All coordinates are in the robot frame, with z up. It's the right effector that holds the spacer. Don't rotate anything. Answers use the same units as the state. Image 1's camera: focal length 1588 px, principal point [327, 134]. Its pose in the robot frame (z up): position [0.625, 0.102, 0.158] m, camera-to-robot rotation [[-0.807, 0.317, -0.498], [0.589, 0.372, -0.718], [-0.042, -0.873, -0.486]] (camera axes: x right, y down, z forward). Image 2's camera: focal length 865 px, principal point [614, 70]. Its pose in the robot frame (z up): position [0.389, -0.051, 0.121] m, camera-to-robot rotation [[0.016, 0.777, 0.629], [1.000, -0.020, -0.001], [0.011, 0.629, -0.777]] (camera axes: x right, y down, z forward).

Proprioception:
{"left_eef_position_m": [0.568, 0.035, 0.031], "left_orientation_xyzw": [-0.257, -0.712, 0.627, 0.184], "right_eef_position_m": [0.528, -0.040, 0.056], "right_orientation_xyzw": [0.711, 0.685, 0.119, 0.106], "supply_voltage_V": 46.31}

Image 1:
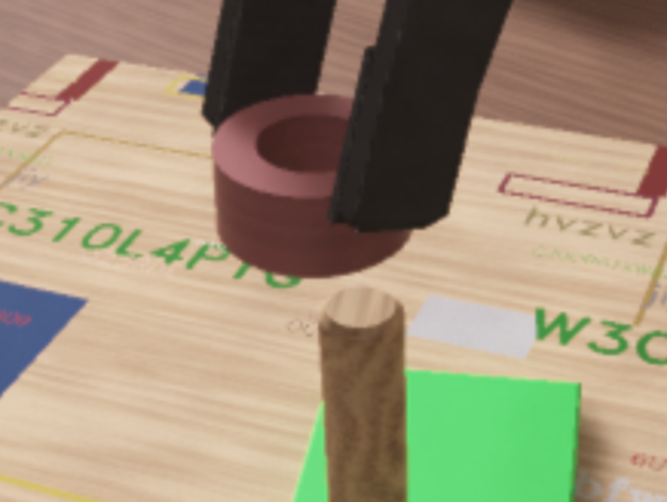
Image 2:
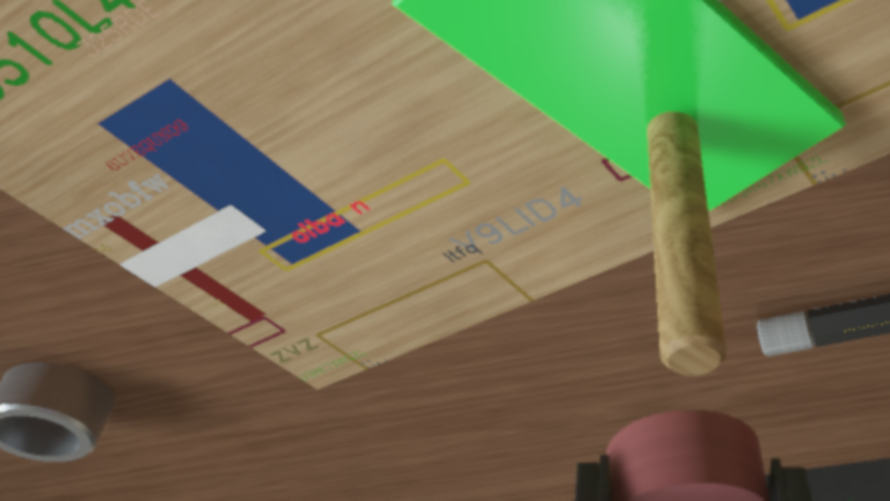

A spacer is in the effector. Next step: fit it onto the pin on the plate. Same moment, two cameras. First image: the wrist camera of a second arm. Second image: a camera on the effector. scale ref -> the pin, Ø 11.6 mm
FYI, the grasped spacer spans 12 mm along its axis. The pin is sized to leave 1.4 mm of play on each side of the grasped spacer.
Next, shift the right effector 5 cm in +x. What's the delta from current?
[0.050, 0.000, 0.000]

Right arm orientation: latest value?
[0.711, 0.685, 0.119, 0.106]

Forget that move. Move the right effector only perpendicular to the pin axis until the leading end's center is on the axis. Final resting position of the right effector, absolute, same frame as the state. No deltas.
[0.523, -0.037, 0.056]
